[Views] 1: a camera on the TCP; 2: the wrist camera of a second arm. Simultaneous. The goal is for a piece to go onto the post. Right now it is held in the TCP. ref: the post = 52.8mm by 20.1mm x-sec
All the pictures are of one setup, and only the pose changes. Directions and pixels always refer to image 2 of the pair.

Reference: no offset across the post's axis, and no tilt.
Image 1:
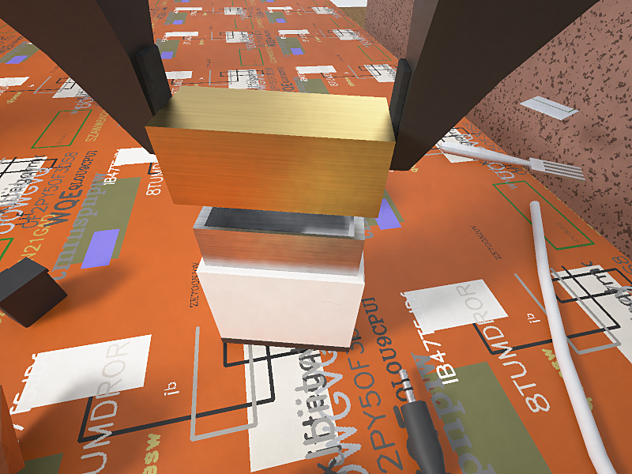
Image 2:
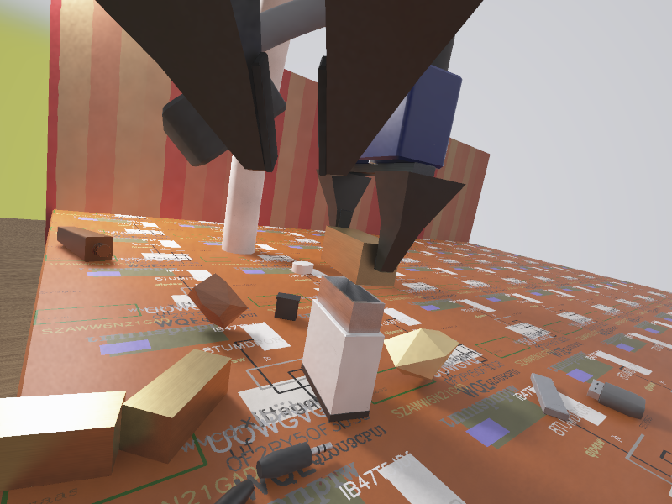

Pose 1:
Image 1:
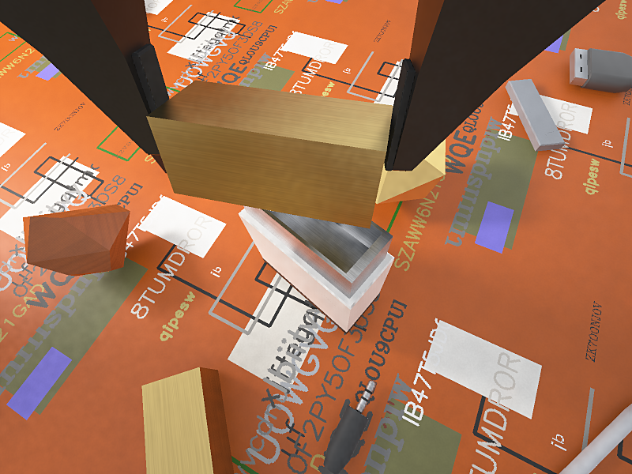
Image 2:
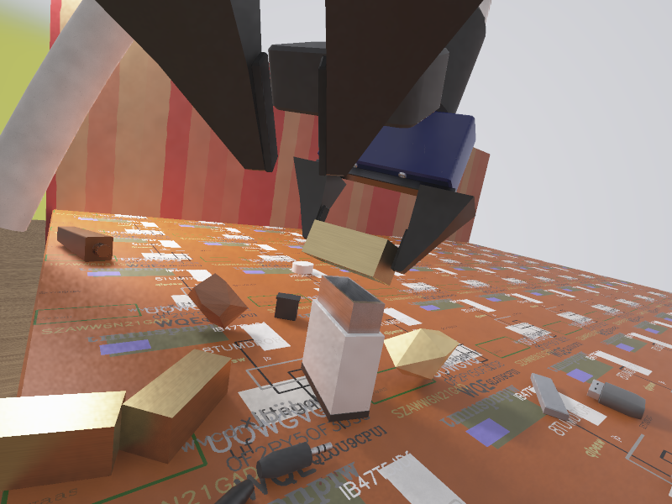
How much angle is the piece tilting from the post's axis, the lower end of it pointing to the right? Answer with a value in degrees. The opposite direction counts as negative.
-11

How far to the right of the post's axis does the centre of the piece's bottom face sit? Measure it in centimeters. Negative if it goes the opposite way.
-0.63

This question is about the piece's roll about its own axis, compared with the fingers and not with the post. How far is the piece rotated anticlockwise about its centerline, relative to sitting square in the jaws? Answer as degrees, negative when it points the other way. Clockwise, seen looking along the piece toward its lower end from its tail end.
-9

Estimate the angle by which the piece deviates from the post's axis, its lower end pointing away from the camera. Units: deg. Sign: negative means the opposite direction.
-16

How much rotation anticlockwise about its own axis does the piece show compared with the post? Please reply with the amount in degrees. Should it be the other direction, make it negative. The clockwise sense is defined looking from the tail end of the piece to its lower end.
29

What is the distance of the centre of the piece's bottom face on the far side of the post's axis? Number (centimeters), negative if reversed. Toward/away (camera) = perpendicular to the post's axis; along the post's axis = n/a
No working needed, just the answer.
0.51
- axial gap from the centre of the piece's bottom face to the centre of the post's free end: 1.05 cm

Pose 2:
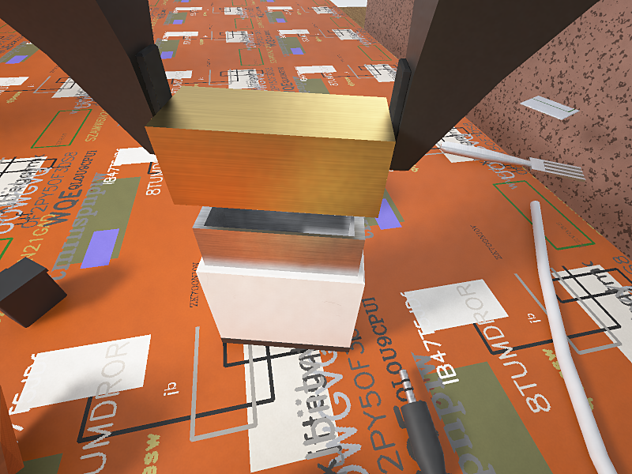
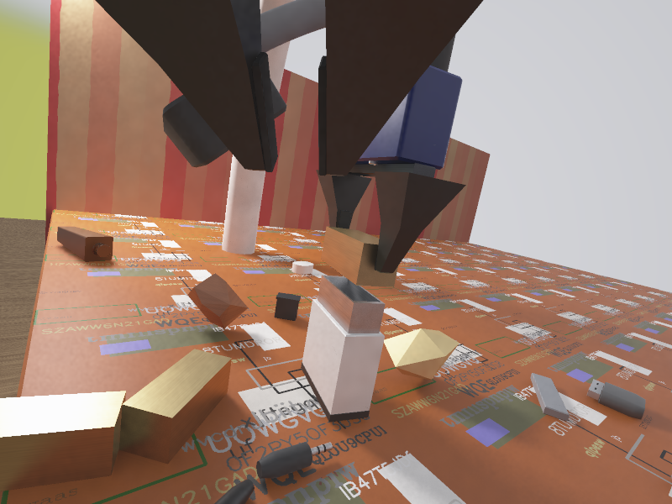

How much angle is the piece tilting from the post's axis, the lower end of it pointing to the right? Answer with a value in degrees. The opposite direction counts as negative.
0

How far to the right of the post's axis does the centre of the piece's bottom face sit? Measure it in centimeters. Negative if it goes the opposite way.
0.02

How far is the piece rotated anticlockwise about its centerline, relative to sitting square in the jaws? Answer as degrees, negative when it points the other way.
0

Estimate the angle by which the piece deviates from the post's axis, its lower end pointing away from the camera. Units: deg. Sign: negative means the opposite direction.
0

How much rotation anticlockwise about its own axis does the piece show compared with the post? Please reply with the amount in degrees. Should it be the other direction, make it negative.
0

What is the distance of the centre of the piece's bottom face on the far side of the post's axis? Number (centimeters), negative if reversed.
0.01
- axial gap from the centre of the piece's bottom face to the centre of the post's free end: 1.04 cm

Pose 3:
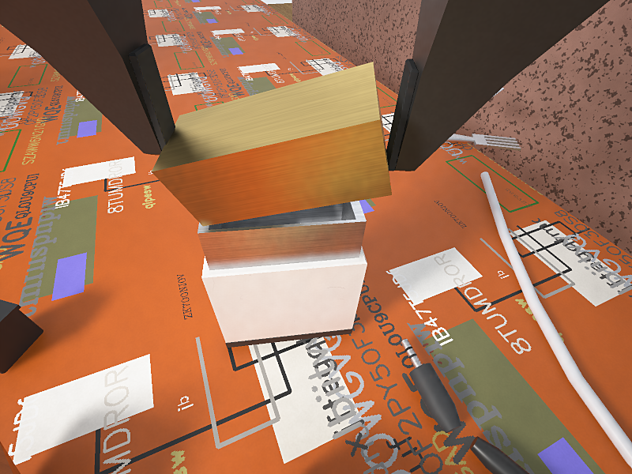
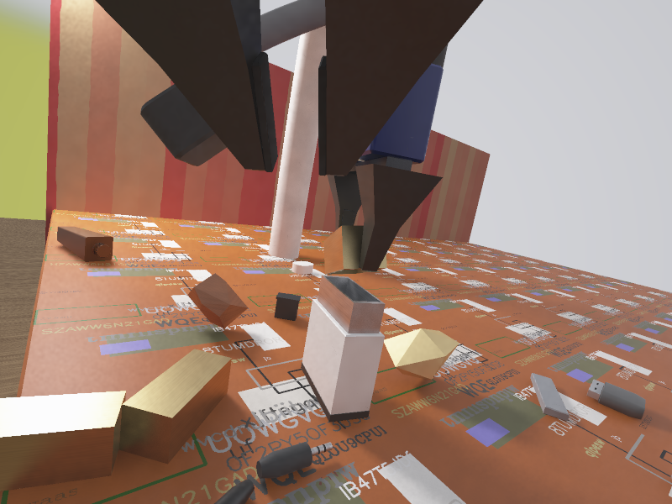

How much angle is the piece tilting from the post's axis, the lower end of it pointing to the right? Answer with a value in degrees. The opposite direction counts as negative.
13

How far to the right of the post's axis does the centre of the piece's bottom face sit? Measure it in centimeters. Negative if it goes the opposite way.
-0.08

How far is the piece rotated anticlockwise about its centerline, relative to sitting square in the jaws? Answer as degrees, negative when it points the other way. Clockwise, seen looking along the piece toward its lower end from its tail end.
1

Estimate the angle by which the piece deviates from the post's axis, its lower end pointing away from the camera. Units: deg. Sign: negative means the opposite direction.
-15

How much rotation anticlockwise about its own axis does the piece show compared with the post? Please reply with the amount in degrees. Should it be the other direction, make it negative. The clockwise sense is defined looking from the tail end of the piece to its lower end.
-12

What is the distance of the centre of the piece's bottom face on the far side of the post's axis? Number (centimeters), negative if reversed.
-0.46
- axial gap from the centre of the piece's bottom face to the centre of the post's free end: 1.15 cm

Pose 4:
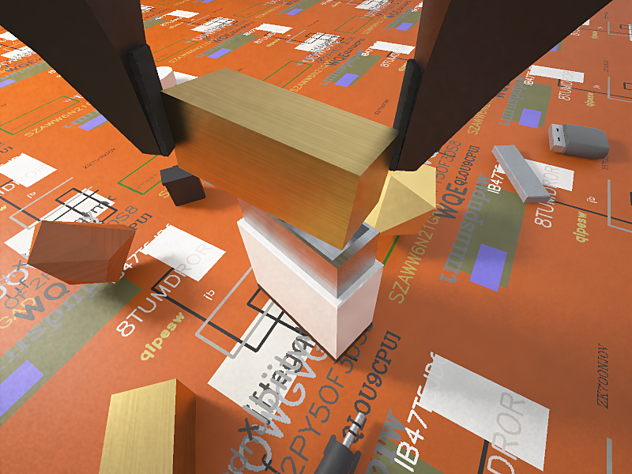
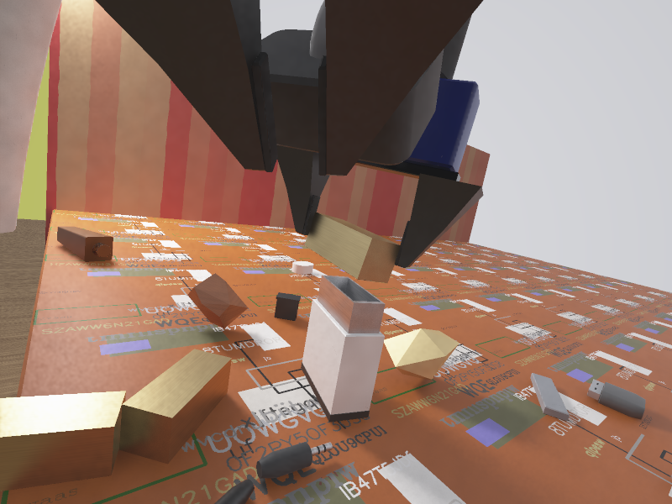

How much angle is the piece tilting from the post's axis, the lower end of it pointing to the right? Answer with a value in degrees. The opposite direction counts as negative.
-9

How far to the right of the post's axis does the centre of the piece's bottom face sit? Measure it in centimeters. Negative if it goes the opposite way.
-0.73

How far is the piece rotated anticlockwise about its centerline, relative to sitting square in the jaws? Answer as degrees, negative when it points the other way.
-27

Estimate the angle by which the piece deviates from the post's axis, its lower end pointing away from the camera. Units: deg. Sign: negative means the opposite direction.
-1

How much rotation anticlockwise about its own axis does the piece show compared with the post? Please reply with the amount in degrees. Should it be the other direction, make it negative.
14

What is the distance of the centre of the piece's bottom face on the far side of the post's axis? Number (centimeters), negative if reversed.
-0.32
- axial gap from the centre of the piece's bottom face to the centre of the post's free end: 1.53 cm

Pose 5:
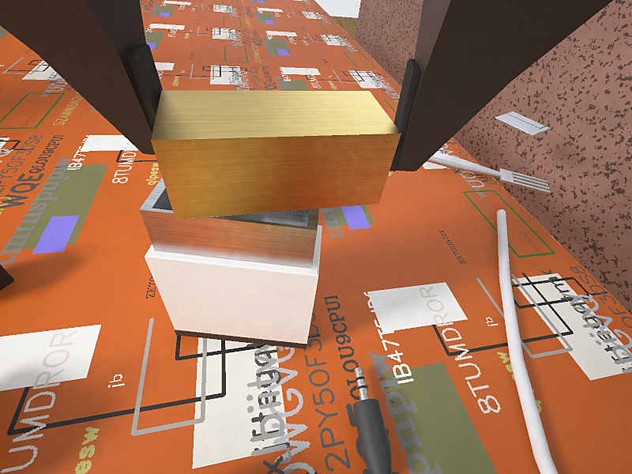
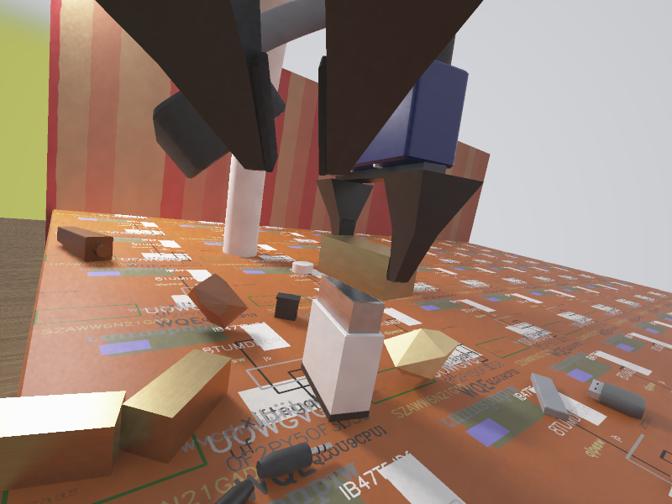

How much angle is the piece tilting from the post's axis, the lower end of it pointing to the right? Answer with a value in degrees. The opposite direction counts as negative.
2

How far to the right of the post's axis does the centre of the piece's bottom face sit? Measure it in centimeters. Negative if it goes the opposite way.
0.60

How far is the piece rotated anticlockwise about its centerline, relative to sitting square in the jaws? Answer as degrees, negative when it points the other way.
17

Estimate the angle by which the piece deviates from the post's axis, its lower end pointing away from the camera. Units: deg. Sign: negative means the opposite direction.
1

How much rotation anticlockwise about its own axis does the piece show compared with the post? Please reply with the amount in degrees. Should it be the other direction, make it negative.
17

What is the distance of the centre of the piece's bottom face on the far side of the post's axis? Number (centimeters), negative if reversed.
-1.17
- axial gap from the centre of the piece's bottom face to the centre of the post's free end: 0.75 cm
